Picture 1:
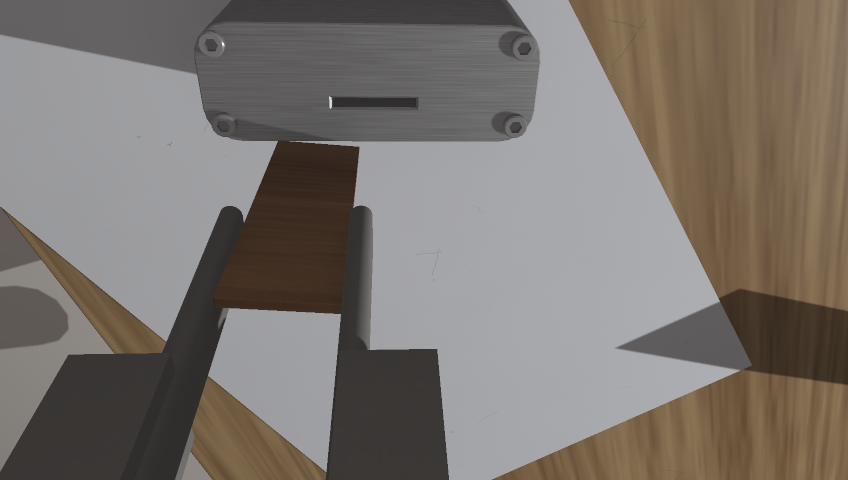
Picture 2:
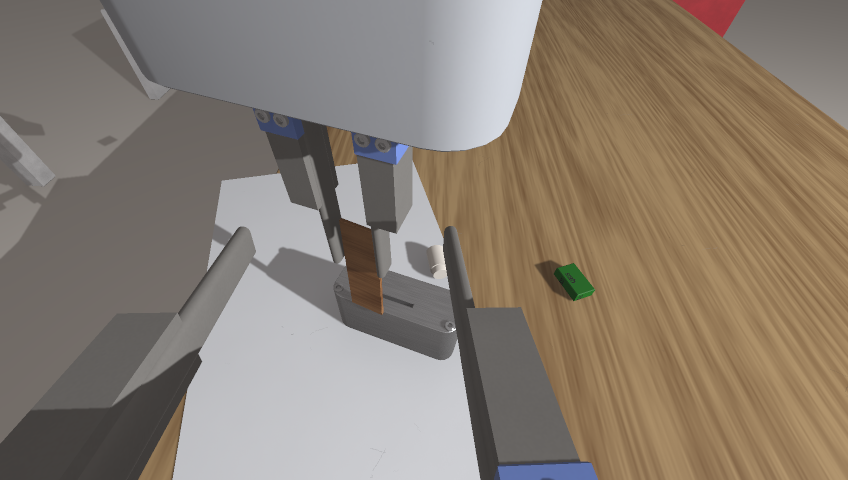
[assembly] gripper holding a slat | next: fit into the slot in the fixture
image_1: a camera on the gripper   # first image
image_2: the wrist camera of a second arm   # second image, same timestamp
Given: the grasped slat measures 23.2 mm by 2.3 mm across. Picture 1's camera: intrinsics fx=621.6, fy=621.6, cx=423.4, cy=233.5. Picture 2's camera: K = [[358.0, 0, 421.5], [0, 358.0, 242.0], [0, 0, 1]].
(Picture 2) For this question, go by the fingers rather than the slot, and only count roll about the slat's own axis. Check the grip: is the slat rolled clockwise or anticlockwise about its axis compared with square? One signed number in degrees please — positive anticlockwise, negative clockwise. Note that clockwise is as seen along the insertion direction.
-5
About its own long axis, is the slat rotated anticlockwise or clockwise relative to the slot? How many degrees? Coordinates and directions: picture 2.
5 degrees clockwise
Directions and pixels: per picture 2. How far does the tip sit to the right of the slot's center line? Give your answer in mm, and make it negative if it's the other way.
-20
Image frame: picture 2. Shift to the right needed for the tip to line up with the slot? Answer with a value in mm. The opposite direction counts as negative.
+20
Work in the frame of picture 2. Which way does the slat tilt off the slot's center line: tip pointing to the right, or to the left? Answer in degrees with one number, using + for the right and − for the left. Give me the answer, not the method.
-1
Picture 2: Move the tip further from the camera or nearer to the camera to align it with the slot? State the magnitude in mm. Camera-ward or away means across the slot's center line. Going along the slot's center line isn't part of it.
4 mm further
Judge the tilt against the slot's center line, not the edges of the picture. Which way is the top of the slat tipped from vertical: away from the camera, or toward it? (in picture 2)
away
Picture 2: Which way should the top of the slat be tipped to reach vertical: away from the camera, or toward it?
toward
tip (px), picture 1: (319, 147)
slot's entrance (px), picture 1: (374, 103)
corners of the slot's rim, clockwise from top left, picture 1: (331, 98), (416, 98), (416, 108), (331, 107)
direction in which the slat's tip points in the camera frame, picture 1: [-0.05, -0.50, 0.86]
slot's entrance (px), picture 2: (397, 300)
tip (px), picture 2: (367, 307)
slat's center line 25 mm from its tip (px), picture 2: (365, 285)
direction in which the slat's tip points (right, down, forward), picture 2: [-0.05, 0.69, 0.72]
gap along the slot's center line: 1 mm
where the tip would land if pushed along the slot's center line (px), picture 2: (367, 308)
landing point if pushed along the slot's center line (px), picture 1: (319, 145)
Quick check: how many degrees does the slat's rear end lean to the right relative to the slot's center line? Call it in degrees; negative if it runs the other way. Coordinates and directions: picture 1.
0
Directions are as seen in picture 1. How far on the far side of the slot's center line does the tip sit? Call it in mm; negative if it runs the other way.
+16
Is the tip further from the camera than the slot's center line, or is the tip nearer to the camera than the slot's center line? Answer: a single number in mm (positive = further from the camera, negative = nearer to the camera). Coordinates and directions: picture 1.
+16
